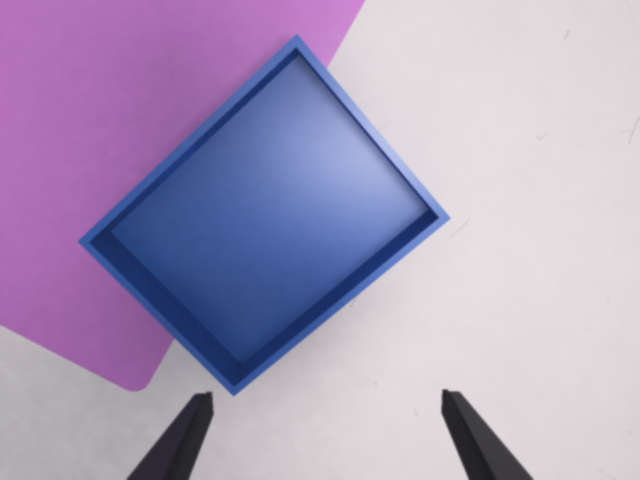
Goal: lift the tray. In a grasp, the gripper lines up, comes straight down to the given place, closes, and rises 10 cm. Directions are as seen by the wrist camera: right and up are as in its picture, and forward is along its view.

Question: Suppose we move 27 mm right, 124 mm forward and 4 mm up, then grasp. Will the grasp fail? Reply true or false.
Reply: true

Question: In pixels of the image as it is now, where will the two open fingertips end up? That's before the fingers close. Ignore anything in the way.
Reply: (314, 319) and (435, 317)

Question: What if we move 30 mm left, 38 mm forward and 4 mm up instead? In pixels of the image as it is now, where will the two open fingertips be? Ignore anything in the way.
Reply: (153, 358) and (332, 356)

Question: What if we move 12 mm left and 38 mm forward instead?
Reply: (201, 367) and (380, 366)
